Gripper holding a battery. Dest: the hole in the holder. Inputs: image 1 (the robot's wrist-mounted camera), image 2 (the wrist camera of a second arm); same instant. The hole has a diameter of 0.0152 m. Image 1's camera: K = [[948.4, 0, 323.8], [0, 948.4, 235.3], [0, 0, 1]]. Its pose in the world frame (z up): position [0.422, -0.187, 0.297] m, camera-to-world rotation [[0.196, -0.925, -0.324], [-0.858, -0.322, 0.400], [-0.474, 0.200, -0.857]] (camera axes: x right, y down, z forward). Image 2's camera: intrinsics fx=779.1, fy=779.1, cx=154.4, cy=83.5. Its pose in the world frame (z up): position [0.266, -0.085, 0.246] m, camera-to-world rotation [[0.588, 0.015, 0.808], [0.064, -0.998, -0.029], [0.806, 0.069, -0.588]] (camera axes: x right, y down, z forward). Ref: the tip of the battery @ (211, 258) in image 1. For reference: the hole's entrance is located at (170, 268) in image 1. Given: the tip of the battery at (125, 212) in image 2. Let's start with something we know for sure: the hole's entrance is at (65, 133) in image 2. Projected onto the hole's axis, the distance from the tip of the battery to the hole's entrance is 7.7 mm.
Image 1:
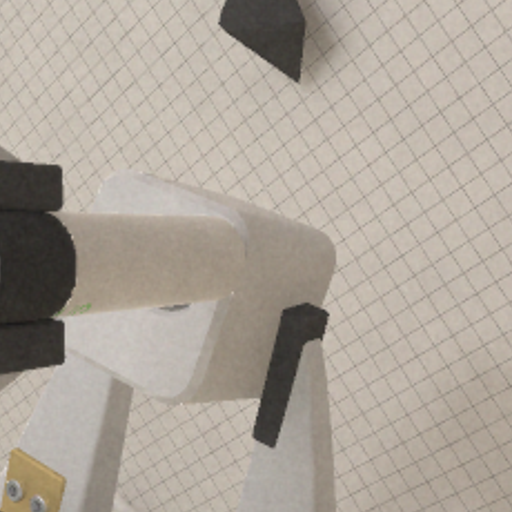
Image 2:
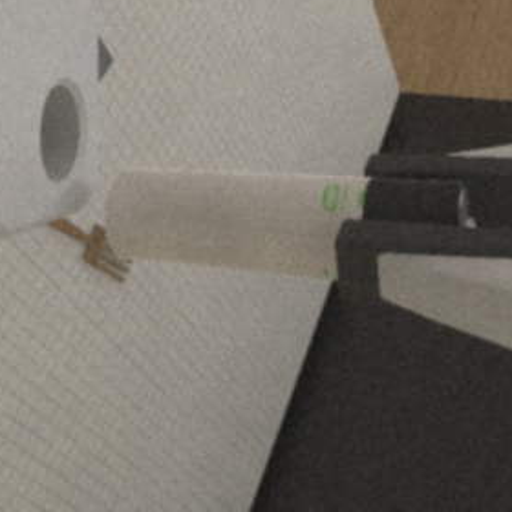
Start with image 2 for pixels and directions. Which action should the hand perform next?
Tilt the battery's tail end 6.9 degrees to the far side, pivoting on its tip. Move the battery 11.9 mm toward the top of the picture and 7.3 mm to the near side. Then guide it straight in.
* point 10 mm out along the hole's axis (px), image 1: (135, 264)
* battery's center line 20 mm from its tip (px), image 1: (130, 261)
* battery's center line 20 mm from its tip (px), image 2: (245, 221)
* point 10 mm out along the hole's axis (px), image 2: (126, 135)
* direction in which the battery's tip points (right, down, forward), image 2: [-0.90, 0.01, 0.43]
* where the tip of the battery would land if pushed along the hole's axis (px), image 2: (80, 210)
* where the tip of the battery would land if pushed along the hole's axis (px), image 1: (235, 262)
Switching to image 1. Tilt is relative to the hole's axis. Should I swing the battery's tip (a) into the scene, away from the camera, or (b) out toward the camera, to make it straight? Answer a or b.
a
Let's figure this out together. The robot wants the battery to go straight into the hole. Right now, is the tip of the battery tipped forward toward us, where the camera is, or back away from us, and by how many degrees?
Forward toward us, 2.0 degrees.
